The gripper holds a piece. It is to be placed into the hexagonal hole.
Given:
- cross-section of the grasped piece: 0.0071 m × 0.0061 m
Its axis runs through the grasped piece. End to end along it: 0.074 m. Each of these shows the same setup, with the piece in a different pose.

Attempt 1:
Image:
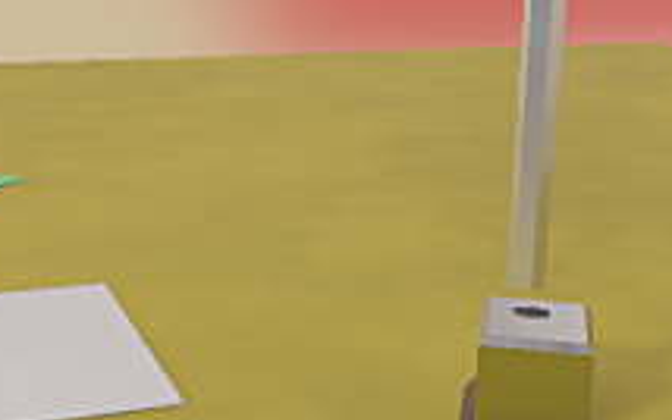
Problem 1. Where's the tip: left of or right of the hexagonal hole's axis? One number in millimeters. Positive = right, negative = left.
-1.7
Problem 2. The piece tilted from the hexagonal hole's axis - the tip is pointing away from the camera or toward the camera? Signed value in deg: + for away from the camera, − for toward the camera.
-2
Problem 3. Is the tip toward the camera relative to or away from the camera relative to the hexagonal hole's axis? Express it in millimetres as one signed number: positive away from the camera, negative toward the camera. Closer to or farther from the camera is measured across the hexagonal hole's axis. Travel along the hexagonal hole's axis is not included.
-12.6
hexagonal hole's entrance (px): (531, 312)
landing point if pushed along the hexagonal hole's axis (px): (521, 331)
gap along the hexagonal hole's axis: 8.8 mm

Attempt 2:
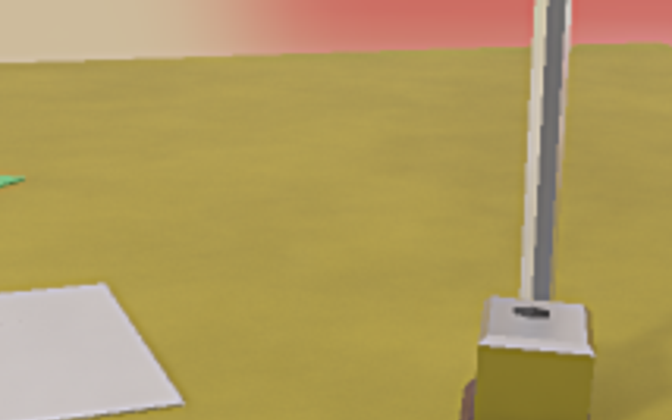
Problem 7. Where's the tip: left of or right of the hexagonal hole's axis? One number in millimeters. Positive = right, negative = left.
0.9
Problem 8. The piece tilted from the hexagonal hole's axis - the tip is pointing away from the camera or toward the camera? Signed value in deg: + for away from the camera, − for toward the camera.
-12
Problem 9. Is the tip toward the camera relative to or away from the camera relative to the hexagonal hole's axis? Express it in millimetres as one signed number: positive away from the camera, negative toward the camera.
4.4
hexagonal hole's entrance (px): (531, 312)
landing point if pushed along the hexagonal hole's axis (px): (536, 306)
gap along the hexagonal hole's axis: 1.5 mm

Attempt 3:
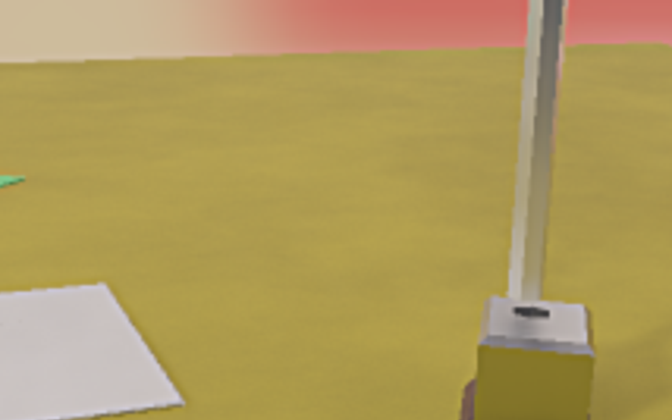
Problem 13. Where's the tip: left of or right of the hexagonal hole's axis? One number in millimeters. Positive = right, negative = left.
-1.6
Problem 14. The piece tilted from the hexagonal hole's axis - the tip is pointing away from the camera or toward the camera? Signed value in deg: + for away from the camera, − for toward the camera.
0
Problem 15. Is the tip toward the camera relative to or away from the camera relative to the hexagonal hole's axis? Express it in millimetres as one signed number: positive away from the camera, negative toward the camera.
0.2
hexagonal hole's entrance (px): (531, 312)
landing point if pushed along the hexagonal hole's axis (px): (523, 311)
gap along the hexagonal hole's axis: 2.9 mm

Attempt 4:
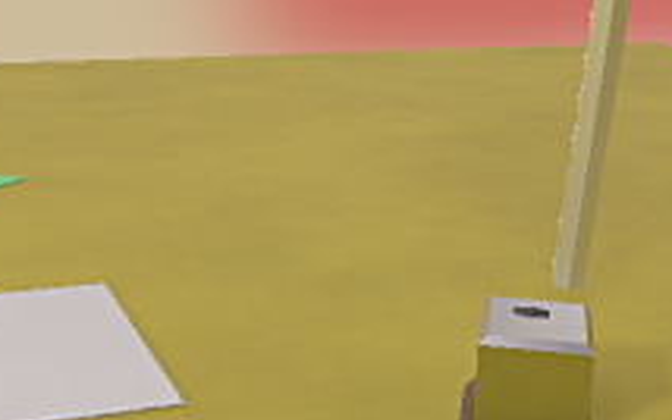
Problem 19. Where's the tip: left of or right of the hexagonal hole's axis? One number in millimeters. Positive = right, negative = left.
6.5
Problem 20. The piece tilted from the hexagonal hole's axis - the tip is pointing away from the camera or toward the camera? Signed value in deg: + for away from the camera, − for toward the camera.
7
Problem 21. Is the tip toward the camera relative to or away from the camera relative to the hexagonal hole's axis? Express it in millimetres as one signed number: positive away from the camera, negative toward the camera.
0.9
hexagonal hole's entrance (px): (531, 312)
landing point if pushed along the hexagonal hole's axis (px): (564, 314)
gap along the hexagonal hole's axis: 6.6 mm

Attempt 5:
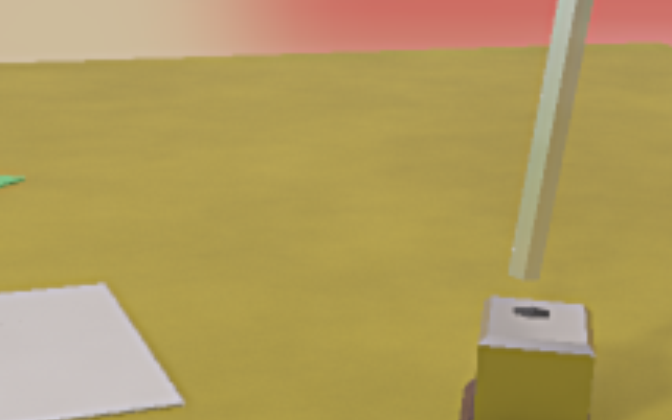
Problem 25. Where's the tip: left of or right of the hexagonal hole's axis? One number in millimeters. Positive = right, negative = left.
-2.2
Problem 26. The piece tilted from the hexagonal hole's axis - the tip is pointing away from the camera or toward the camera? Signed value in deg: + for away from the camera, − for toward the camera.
-1
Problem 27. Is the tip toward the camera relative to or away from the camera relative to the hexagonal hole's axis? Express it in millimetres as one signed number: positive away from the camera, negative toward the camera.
0.7
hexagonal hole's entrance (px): (531, 312)
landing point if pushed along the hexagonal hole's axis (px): (520, 310)
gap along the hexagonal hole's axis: 6.9 mm

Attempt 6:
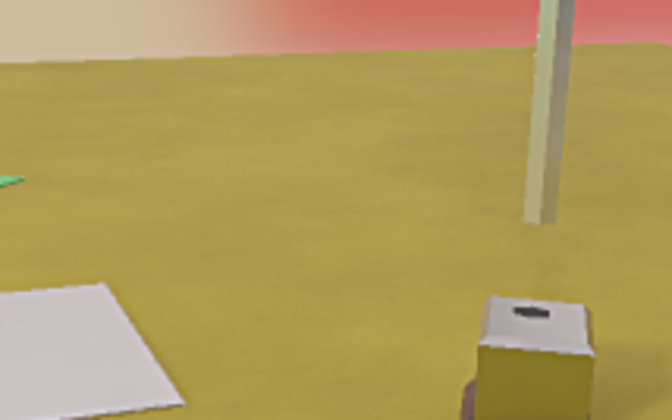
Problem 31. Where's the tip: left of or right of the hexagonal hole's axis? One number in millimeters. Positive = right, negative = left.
0.0
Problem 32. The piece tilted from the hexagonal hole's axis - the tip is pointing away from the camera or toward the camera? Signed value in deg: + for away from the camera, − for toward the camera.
0
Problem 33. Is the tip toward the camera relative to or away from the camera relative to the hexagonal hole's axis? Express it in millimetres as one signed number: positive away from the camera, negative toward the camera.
0.0
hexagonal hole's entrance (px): (531, 312)
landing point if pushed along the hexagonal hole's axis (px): (531, 312)
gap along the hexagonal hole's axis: 17.9 mm

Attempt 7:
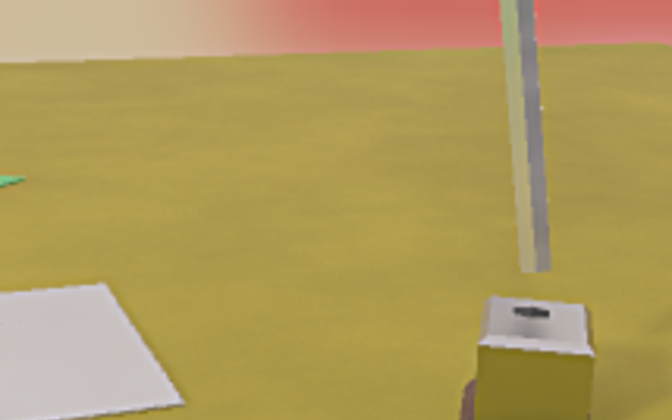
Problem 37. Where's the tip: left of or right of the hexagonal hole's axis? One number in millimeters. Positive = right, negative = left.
0.2
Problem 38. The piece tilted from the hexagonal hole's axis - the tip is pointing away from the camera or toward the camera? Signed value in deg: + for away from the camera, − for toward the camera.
-5
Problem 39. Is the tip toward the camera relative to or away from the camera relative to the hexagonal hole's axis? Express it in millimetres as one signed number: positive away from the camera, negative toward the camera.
8.1
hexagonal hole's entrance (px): (531, 312)
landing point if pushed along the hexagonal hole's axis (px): (533, 300)
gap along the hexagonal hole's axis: 6.4 mm

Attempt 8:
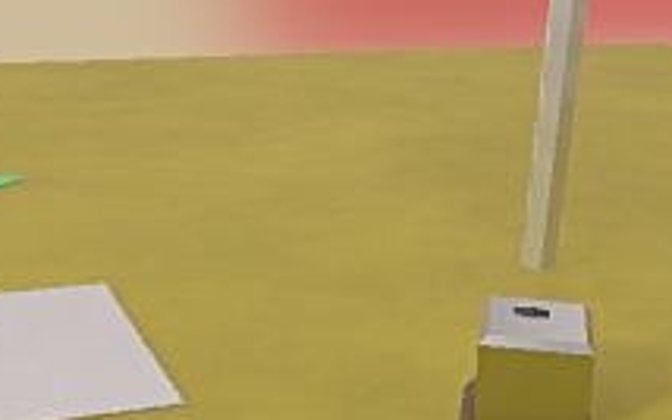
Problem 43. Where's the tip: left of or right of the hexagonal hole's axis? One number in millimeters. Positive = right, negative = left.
0.3
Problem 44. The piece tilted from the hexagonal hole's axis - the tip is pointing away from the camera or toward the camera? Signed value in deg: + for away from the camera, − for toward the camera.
0
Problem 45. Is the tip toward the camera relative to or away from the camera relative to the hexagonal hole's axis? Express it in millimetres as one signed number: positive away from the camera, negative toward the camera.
-3.6
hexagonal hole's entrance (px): (531, 312)
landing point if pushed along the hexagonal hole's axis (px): (532, 318)
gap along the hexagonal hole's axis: 10.5 mm
